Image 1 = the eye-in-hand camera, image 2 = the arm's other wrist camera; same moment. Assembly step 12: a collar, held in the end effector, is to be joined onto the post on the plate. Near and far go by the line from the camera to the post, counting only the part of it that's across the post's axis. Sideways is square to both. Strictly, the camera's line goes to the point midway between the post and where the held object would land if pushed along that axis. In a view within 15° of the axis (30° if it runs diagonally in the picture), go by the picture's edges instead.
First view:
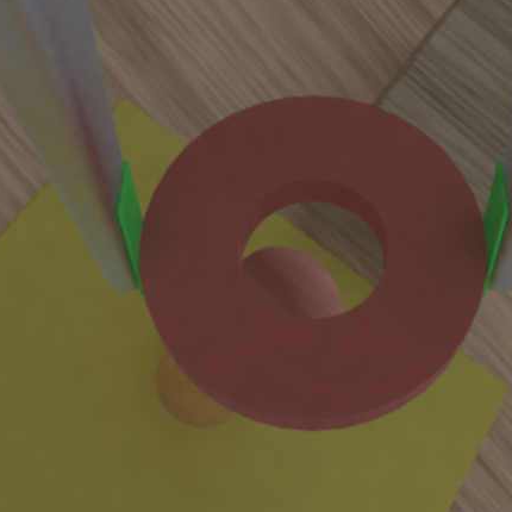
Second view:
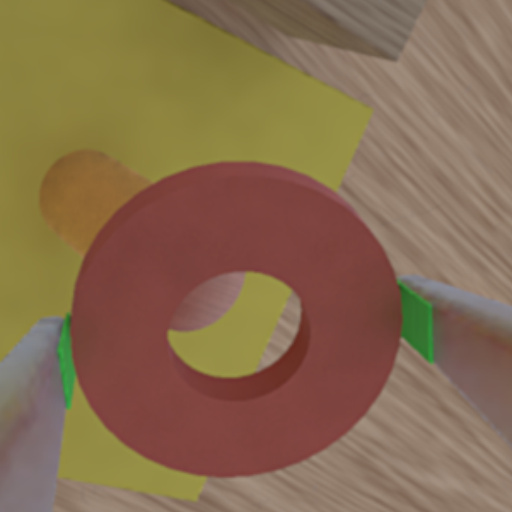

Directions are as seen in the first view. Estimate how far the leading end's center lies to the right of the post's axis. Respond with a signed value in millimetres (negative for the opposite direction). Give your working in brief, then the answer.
Leading end at (313, 266), post at (285, 303)
Gap along the axis ≈ 19.8 mm
Pushed straight on, it lands at (275, 302)
Its miss has a component of 10.2 px to the left
Scale that way ≈ 5.2 px/mm
Offset = 10.2 / 5.2 = 2.0 mm
Final answer: -2.0

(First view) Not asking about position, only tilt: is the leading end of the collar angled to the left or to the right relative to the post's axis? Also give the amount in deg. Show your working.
Leading end at (313, 266)
10 mm back along its center line: (313, 243)
If it were straight, that would be at (335, 245)
The difference has a component of 21.1 px to the left
At about 6.0 px/mm, that's 21.1 / 6.0 = 3.5 mm
Its rear end leans asin(3.5 / 10) = 20° that way, so its leading end points to the right
Final answer: Right, 20°

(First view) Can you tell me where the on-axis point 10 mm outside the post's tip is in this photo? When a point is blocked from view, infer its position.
(304, 286)

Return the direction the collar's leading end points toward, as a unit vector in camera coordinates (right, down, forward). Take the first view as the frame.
[0.00, 0.37, 0.93]

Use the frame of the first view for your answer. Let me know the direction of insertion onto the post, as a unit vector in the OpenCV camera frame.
[-0.35, 0.35, 0.87]

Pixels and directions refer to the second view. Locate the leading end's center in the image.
(233, 316)

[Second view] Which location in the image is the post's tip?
(193, 276)

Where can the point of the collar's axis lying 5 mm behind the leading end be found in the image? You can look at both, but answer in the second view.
(236, 329)

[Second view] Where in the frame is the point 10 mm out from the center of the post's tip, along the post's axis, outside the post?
(217, 294)

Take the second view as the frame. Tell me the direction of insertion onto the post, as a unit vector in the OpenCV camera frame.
[-0.47, -0.39, 0.79]

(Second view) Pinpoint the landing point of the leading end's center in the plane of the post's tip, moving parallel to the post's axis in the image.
(184, 279)

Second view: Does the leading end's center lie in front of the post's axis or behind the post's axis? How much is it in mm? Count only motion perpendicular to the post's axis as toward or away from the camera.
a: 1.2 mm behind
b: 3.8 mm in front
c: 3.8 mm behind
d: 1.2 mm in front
d

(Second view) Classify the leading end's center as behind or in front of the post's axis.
In front

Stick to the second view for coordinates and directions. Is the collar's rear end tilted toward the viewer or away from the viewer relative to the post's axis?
Toward
